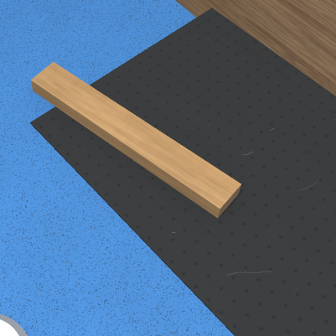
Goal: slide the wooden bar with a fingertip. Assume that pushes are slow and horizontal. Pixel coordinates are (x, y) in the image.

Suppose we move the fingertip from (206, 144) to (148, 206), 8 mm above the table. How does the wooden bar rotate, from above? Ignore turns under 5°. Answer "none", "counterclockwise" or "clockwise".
clockwise
